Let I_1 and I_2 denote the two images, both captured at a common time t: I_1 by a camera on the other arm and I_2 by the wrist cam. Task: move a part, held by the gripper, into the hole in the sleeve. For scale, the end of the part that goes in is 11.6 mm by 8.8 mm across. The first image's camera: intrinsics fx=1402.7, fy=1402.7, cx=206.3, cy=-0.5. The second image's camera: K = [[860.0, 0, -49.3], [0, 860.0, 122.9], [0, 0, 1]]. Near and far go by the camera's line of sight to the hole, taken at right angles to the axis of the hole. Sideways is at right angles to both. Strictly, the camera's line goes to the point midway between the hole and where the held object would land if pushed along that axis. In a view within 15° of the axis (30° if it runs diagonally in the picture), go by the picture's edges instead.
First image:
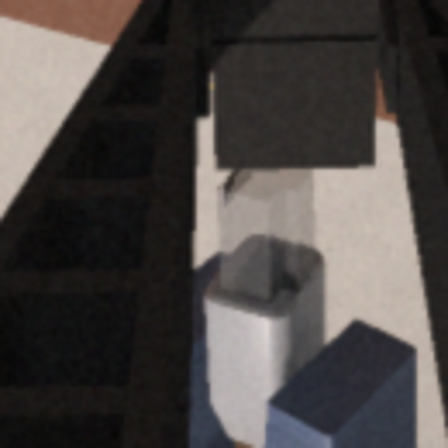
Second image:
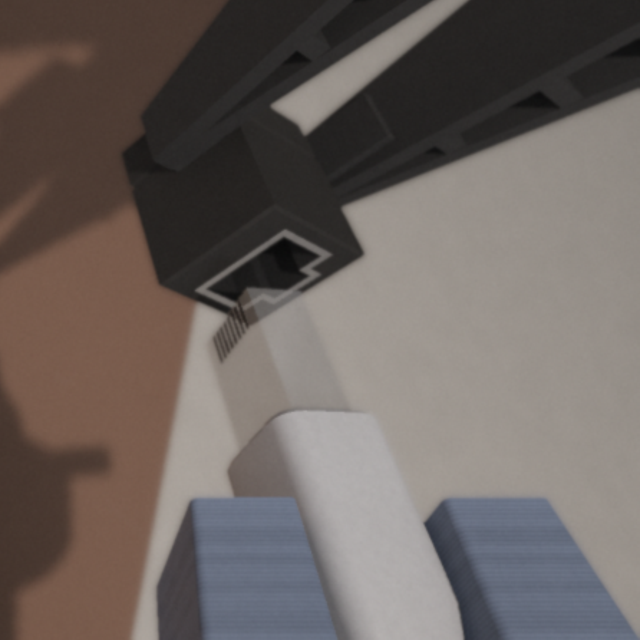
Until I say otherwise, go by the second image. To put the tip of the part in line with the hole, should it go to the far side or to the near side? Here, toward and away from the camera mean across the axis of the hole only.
Far side
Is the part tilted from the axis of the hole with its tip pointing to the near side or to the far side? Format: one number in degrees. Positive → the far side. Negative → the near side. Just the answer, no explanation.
0.0
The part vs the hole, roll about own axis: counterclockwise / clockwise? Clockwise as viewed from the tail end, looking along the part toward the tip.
Counterclockwise
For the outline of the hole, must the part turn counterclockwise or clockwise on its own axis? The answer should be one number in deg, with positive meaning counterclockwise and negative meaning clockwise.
-25.2
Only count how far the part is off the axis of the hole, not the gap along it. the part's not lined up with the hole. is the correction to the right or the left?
to the right
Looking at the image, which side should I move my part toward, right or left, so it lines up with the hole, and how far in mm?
Right, 3 mm
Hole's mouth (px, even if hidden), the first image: [292, 127]
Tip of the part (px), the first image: [263, 168]
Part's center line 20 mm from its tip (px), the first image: [266, 303]
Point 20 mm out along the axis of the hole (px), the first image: [293, 268]
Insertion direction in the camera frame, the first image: [-0.04, -0.89, -0.45]
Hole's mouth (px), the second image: [262, 272]
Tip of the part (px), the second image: [250, 317]
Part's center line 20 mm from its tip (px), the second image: [314, 490]
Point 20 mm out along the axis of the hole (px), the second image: [324, 427]
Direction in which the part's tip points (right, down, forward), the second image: [-0.07, -0.69, 0.72]
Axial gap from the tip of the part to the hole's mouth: 0.007 m
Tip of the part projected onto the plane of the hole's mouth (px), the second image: [233, 270]
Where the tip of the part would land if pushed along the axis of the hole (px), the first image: [261, 121]
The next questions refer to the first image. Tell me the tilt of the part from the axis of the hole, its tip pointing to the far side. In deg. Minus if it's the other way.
0.0
